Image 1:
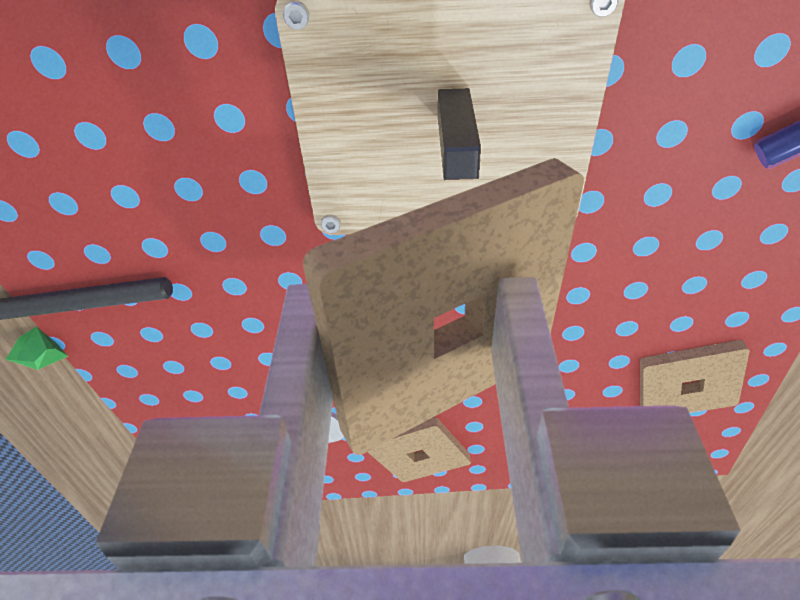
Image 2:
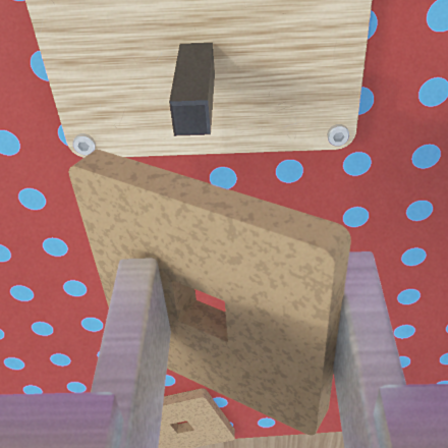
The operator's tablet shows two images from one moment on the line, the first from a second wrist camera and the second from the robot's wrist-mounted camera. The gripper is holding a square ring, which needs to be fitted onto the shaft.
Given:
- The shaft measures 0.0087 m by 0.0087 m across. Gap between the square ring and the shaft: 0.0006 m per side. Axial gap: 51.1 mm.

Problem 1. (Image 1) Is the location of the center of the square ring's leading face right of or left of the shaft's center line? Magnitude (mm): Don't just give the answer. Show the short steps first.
Leading end at [441, 306], shaft at [462, 165]
Gap along the axis ≈ 51.1 mm
Pushed straight on, it lands at [430, 153]
Its miss has a component of 30.0 px left
Scale that way ≈ 4.25 px/mm
Offset = 30.0 / 4.25 = 7.1 mm
Final answer: left, 7.1 mm
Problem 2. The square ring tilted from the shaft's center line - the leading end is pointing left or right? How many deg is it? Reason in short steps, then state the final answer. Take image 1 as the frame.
Leading end at [441, 306]
10 mm back along its center line: [475, 344]
If it were straight, that would be at [444, 351]
The difference has a component of 31.9 px right
At about 6.41 px/mm, that's 31.9 / 6.41 = 5.0 mm
Its back end leans asin(5.0 / 10) = 30° that way, so its leading end points left
Final answer: left, 30 degrees
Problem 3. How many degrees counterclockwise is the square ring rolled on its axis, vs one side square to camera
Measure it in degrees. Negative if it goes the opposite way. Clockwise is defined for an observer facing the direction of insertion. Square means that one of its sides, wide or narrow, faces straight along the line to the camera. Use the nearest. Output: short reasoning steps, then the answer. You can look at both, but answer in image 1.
Across its leading end, its midline runs from [323, 359] to [541, 261]
Square to the camera, that would run from [346, 392] to [537, 219]
So it's rolled about 29° clockwise
Final answer: -29
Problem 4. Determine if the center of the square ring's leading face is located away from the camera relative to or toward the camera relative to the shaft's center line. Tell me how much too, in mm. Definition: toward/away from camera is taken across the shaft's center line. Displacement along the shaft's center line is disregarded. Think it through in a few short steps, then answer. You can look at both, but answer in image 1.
Image 1: leading end at [441, 306], shaft at [462, 165]
Image 2: leading end at [218, 289], shaft at [190, 120]
Let g be the gap along the axis, d the offset away from image 1's camera, and s the offset to the right in image 1
s ≈ -7.1 mm
In image 1 it looks 22.3 mm out along the axis: 0.51 g + 0.86 d + 0.04 s = 22.3
In image 2 it looks 26.5 mm out along the axis: 0.49 g - 0.83 d + 0.27 s = 26.5
Solving: g = 51.1 mm, d = -4.1 mm
Final answer: toward, 4.1 mm
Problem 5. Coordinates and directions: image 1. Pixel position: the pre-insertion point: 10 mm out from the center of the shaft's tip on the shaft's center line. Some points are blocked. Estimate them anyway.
[465, 188]
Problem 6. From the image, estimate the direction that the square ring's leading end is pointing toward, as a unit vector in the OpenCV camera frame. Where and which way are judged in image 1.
[-0.50, -0.60, 0.62]
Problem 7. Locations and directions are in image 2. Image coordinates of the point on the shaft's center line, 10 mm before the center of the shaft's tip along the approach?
[187, 143]
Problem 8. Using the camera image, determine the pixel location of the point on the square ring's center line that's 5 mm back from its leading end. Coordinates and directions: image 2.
[202, 309]
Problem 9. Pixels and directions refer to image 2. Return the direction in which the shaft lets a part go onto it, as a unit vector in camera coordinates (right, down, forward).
[0.00, -0.71, 0.71]
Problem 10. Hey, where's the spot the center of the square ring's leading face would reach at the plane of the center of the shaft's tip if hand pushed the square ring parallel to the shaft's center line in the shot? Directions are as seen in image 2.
[223, 132]
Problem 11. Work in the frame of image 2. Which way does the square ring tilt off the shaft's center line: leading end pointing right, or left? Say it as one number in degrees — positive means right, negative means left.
+30
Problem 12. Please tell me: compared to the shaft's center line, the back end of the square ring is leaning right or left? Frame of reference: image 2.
left
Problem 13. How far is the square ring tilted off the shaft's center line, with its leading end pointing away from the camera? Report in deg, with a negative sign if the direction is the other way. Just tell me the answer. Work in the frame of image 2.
-5
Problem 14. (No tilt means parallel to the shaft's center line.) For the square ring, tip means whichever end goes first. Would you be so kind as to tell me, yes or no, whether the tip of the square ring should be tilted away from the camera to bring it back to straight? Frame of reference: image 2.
Yes
